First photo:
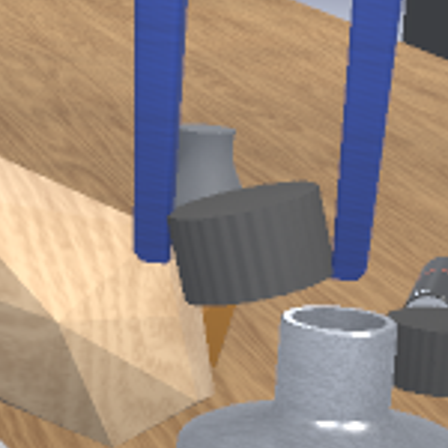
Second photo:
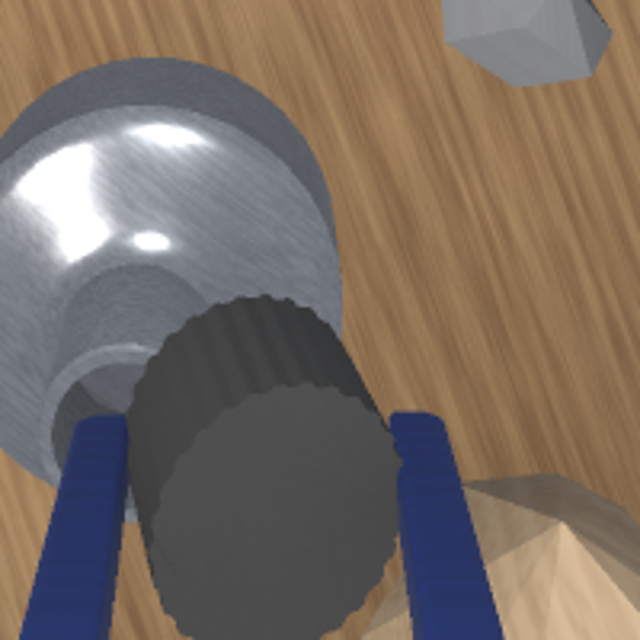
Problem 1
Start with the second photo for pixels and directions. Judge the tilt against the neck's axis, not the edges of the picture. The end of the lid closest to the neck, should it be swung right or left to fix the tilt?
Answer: It should be swung right.
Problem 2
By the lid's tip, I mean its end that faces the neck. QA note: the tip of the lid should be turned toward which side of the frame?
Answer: Right
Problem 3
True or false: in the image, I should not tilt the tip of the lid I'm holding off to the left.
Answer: True
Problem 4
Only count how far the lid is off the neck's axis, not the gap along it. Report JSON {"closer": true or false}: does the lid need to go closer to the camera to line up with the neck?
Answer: {"closer": false}
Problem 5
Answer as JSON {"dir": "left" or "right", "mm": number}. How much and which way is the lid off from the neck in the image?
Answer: {"dir": "right", "mm": 13}
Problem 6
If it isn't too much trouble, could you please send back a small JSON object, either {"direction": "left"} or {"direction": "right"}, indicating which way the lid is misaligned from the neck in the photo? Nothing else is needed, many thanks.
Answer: {"direction": "right"}
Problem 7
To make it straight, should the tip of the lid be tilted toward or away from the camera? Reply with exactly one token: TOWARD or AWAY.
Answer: TOWARD
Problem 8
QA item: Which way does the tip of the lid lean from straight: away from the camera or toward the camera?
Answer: The tip leans 2.0° away from the camera.
